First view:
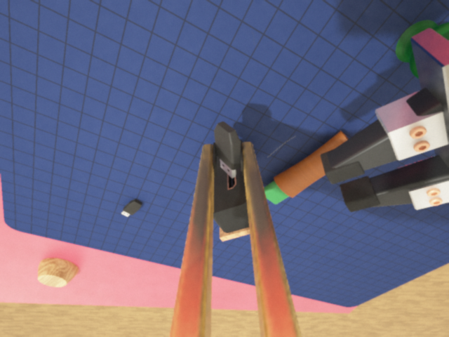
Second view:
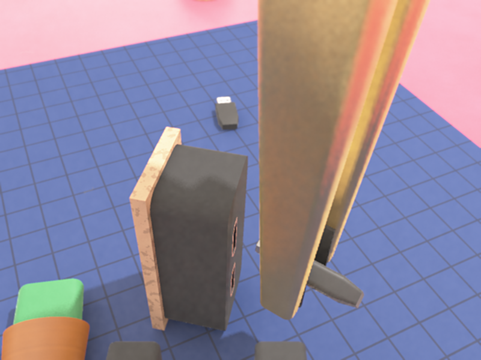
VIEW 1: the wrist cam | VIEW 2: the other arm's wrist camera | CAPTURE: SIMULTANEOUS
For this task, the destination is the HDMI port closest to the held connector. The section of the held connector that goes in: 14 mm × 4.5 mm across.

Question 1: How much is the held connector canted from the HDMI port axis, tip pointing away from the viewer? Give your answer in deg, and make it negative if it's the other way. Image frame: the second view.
14
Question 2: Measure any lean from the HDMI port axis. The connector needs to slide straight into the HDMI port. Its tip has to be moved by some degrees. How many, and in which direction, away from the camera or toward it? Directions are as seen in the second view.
14 degrees, toward the camera.
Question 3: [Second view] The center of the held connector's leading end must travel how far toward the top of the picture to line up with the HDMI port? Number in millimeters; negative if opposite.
0.9
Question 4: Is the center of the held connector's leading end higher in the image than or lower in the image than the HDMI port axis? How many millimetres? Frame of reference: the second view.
0.9 mm lower
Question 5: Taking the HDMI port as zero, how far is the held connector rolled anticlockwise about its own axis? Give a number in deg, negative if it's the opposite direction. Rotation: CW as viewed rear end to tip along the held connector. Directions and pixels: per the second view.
32
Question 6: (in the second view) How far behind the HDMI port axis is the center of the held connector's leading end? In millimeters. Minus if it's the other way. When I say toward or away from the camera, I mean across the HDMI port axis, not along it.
-2.5
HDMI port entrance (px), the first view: (231, 180)
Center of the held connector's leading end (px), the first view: (229, 171)
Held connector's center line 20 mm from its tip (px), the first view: (227, 147)
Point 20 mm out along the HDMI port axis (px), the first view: (219, 160)
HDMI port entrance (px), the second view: (234, 239)
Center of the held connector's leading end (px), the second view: (261, 247)
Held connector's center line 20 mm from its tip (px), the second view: (316, 277)
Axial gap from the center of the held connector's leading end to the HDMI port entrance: 9.5 mm
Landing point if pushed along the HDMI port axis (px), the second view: (233, 242)
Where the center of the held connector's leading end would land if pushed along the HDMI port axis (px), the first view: (234, 180)
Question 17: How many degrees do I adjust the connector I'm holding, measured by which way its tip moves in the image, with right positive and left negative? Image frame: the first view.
20°
